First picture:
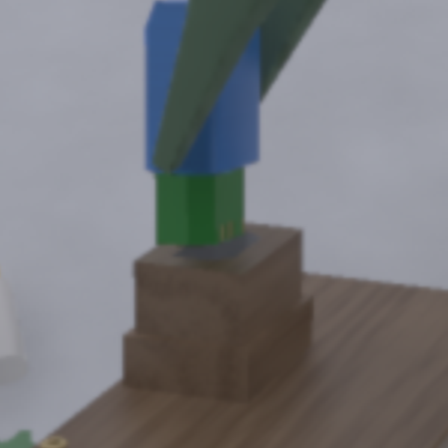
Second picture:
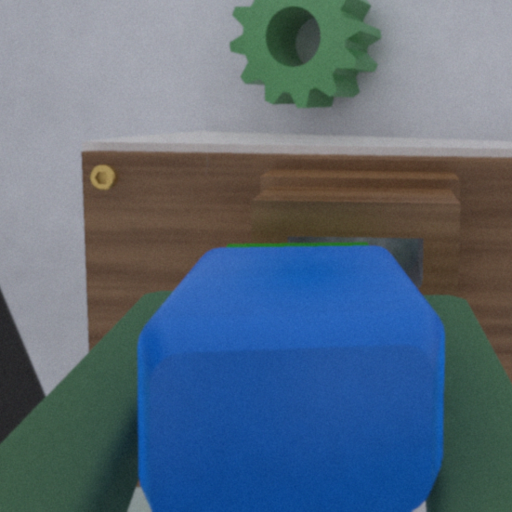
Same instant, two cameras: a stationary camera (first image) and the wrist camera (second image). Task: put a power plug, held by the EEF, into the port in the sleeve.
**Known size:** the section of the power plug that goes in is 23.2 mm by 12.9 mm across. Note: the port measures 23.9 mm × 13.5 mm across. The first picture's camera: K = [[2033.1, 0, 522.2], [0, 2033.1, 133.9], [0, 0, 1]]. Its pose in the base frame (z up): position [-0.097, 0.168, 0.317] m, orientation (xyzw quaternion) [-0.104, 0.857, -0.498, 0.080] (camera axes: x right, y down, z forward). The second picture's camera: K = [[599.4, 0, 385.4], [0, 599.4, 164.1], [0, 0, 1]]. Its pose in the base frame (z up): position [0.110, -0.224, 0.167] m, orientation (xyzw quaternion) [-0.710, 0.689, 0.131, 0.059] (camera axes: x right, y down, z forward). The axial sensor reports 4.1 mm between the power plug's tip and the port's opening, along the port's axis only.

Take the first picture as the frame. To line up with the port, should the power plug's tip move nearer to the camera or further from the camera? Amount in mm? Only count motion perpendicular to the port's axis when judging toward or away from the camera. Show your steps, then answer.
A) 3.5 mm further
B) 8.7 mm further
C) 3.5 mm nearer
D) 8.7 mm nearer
The first picture: tip at [203, 238], port at [220, 244]
The second picture: tip at [298, 280], port at [355, 274]
Let g be the gap along the axis, d the offset away from the first picture's camera, and s the offset to the right in the first picture
s ≈ -3.8 mm
In the first picture it looks 1.3 mm out along the axis: 0.95 g + 0.3 d = 1.3
In the second picture it looks -9.3 mm across the axis (right is positive): 0.84 d + 0.53 s = -9.3
Solving: g = 4.1 mm, d = -8.7 mm
Final answer: B
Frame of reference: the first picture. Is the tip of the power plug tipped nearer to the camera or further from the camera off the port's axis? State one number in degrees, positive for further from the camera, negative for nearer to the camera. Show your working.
If it were straight, the power plug would be seen about 73° from end-on
It's seen about 81° from end-on
Its rear end leans 81 - 73 = 8° further from the camera, so its tip points nearer to the camera
Final answer: -8
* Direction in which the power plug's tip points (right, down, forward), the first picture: [-0.01, 0.99, 0.10]
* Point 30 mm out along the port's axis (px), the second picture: [343, 343]
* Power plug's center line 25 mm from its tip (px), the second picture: [297, 326]
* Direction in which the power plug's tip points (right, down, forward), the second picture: [-0.14, -0.05, 0.99]
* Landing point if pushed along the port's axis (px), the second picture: [301, 273]
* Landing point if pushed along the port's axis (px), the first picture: [203, 256]
